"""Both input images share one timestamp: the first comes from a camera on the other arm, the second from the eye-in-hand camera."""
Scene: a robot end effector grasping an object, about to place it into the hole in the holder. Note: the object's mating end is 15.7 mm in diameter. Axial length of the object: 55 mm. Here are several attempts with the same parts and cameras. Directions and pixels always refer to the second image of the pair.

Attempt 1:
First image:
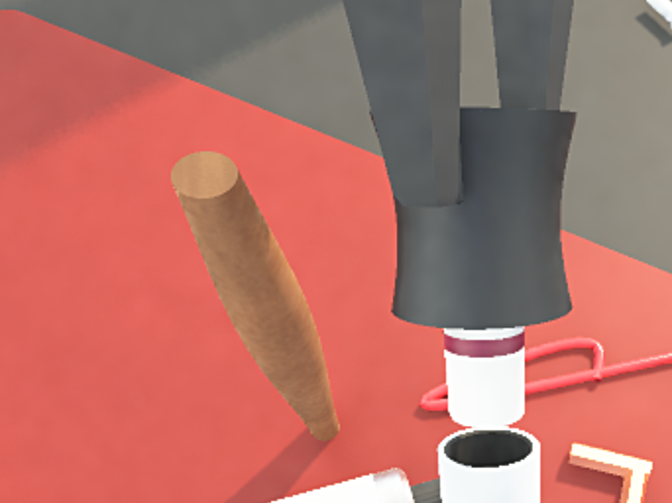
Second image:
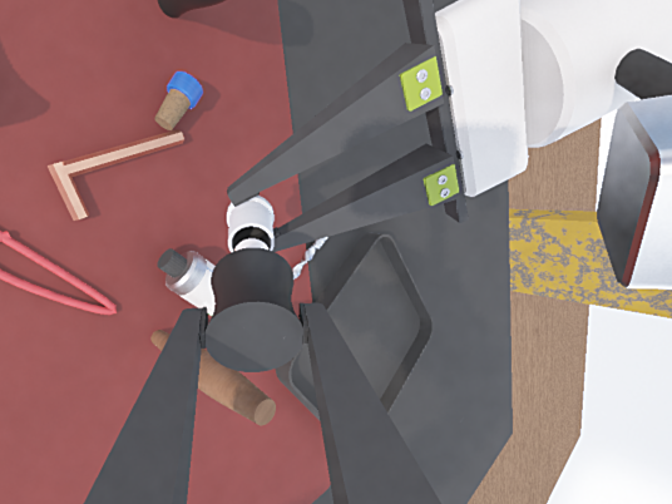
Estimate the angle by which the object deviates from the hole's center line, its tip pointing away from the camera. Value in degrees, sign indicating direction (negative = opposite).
0
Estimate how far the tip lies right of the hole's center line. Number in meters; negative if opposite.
0.0000
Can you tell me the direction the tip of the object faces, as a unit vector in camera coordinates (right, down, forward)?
[-0.08, -0.58, 0.81]

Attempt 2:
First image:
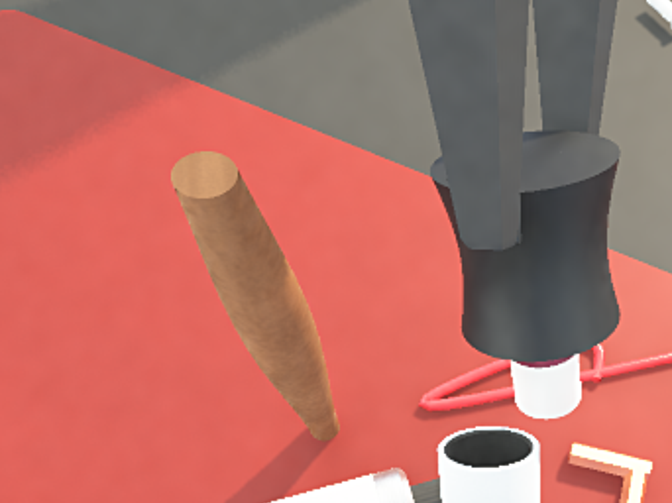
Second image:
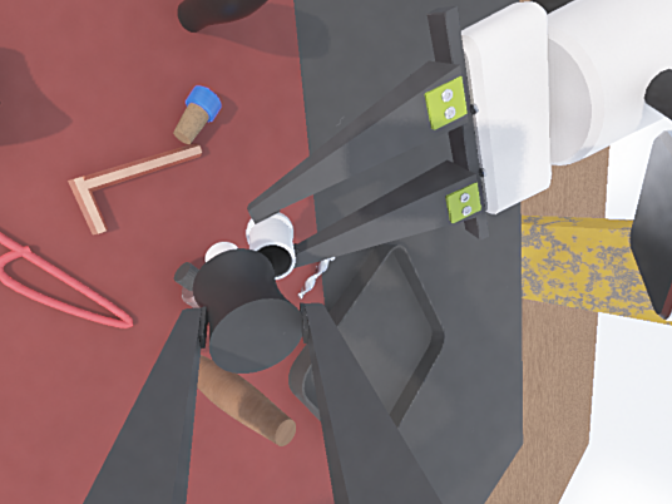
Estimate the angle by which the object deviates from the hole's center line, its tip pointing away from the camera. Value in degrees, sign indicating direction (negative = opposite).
1
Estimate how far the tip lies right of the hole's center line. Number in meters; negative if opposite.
-0.0232
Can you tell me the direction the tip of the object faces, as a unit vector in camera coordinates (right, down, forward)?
[-0.34, -0.54, 0.77]
